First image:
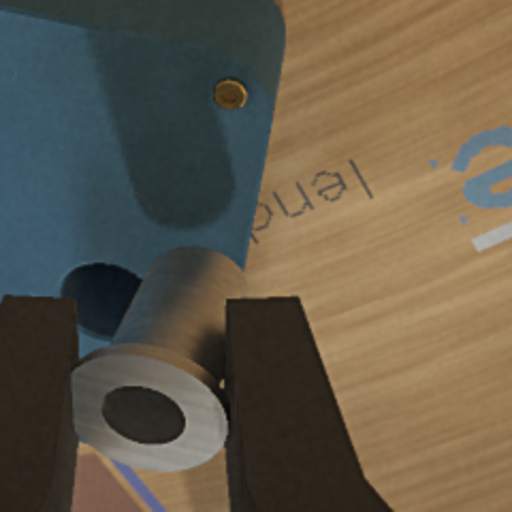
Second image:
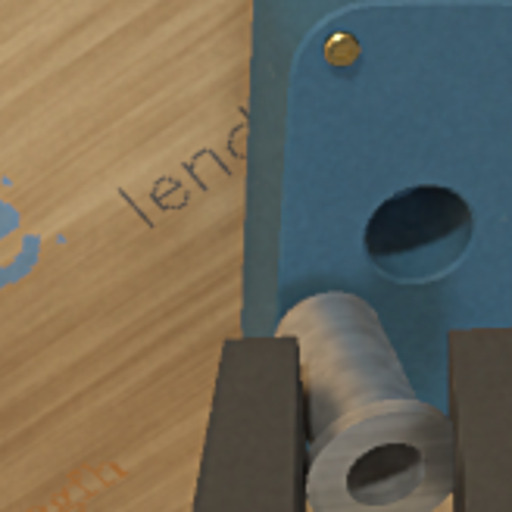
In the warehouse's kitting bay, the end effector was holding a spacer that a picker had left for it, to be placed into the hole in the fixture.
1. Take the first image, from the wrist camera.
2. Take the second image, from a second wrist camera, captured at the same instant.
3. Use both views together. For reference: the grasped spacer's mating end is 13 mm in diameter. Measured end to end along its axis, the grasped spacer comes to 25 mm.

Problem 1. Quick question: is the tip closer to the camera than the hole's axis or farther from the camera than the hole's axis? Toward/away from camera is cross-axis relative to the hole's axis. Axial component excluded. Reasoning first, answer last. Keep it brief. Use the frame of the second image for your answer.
The second image: tip at (326, 336), hole at (420, 235)
The first image: tip at (197, 287), hole at (106, 303)
Let g be the gap along the axis, d the offset away from the second image's camera, and s the offset to the right in the second image
s ≈ -14.9 mm
In the second image it looks 6.5 mm out along the axis: 0.59 g + 0.81 d + 0.06 s = 6.5
In the first image it looks -5.9 mm out along the axis: 0.64 g - 0.64 d + 0.42 s = -5.9
Solving: g = 5.6 mm, d = 5.0 mm
=> farther

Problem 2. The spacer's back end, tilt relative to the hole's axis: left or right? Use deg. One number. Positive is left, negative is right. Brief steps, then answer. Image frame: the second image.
Tip at (326, 336)
20 mm back along its center line: (373, 444)
If it were straight, that would be at (361, 446)
The difference has a component of 11.6 px right
At about 9.16 px/mm, that's 11.6 / 9.16 = 1.3 mm
Its back end leans asin(1.3 / 20) = 4° that way, so its tip points left
=> -4

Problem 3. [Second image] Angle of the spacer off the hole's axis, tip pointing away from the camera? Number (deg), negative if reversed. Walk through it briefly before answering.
If it were straight, the spacer would be seen about 39° from end-on
It's seen about 40° from end-on
Its back end leans 40 - 39 = 1° farther from the camera, so its tip points closer to the camera
=> -1
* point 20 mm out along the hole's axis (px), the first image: (66, 395)
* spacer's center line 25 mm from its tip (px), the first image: (143, 415)
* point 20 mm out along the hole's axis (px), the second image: (464, 334)
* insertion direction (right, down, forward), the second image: [-0.19, -0.62, 0.76]
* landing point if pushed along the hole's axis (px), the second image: (318, 309)
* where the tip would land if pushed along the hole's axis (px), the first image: (204, 263)
